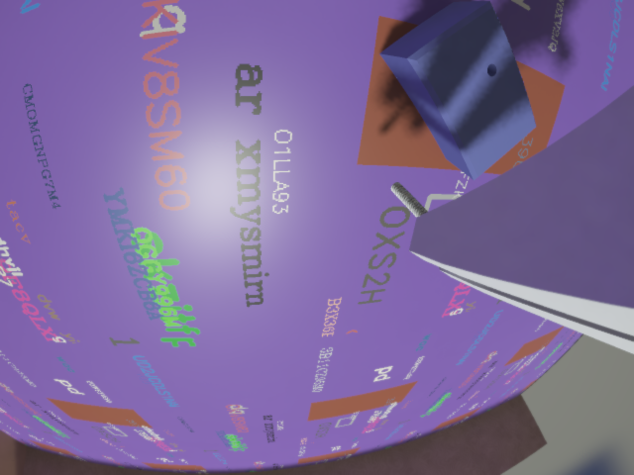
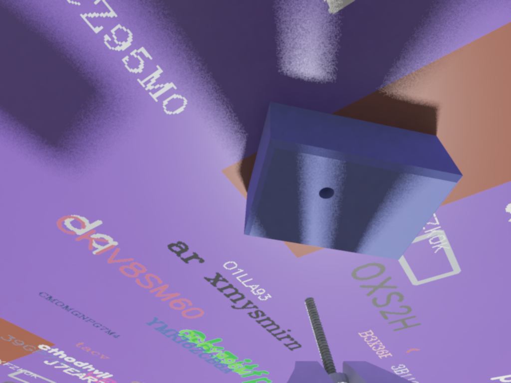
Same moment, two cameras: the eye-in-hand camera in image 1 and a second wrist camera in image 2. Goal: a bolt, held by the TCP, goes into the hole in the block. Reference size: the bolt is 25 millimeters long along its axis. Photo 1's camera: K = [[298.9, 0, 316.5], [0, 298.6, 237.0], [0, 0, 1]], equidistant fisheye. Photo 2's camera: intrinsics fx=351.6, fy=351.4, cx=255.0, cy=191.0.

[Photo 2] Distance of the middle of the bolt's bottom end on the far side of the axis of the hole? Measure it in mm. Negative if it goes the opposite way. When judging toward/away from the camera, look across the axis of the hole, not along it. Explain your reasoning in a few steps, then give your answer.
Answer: Photo 2: leading end at [309, 299], hole at [326, 193]
Photo 1: leading end at [395, 186], hole at [492, 70]
Let g be the gap along the axis, d the offset away from photo 2's camera, and s the offset to the right in photo 2
s ≈ -7.8 mm
In photo 2 it looks 30.5 mm out along the axis: 0.67 g + 0.74 d + 0.05 s = 30.5
In photo 1 it looks -16.8 mm out along the axis: 0.68 g - 0.31 d + 0.66 s = -16.8
Solving: g = 1.3 mm, d = 40.5 mm
Answer: 40.5

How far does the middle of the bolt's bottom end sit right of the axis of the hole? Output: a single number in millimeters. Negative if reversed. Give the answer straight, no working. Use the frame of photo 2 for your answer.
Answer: -7.8

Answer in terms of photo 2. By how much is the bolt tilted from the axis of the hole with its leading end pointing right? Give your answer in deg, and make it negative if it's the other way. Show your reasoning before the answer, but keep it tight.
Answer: Leading end at [309, 299]
20 mm back along its center line: [329, 367]
If it were straight, that would be at [315, 368]
The difference has a component of 14.3 px right
At about 3.94 px/mm, that's 14.3 / 3.94 = 3.6 mm
Its back end leans asin(3.6 / 20) = 10° that way, so its leading end points left
Answer: -10
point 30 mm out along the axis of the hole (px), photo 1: [588, 104]
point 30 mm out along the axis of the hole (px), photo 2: [348, 315]
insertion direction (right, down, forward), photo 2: [0.03, -0.65, 0.76]
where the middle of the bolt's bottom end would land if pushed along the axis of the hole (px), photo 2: [308, 295]
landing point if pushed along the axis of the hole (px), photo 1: [393, 184]
